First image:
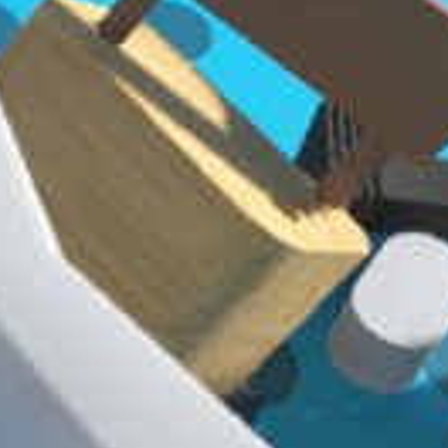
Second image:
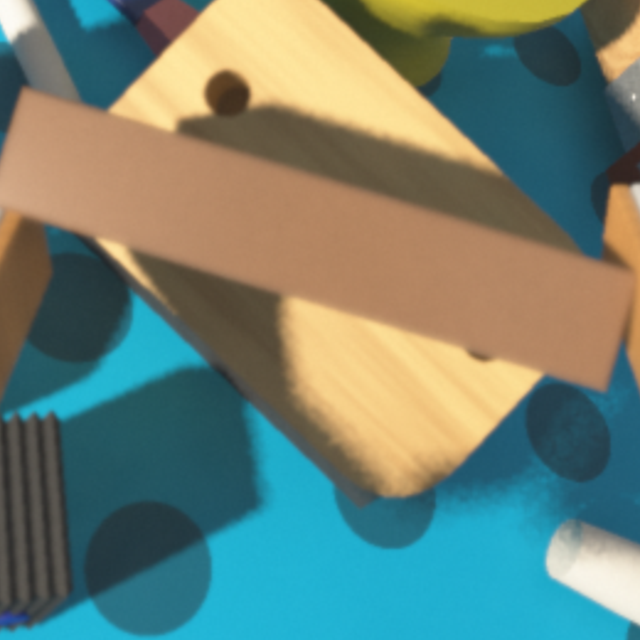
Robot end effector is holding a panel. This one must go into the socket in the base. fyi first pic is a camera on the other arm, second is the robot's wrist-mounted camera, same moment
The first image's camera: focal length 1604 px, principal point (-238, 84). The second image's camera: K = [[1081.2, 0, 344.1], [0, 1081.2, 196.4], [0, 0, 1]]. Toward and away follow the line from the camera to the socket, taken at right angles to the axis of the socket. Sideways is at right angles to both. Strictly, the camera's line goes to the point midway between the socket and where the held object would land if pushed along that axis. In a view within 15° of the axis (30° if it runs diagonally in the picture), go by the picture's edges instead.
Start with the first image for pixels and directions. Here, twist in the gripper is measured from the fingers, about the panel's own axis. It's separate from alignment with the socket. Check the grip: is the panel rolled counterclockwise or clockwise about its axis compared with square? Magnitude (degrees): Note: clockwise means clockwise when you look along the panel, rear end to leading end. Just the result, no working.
clockwise, 16.9°

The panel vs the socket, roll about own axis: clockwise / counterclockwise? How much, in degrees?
counterclockwise, 26.6°

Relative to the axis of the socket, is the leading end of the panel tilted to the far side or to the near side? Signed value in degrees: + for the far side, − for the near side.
-0.2

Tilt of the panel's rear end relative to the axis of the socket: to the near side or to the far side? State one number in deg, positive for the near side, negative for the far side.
-0.2

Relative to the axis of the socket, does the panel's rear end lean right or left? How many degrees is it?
left, 0.7°

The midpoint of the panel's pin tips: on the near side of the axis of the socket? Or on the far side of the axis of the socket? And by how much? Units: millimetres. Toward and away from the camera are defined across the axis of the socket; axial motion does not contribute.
far side, 5 mm

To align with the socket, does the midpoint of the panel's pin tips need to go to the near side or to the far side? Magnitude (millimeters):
near side, 5 mm
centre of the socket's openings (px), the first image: (191, 115)
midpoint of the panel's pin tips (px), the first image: (215, 117)
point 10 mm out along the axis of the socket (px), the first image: (228, 73)
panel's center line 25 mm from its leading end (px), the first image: (308, 10)
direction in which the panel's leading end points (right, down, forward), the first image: [-0.53, 0.76, 0.38]
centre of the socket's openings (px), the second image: (355, 214)
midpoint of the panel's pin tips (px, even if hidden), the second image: (318, 241)
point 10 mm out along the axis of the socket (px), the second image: (357, 211)
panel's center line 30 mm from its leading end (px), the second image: (315, 239)
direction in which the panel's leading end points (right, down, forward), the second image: [-0.01, 0.05, 1.00]
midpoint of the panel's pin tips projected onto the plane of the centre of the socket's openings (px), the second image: (318, 241)
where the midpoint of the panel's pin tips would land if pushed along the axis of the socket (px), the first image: (211, 122)
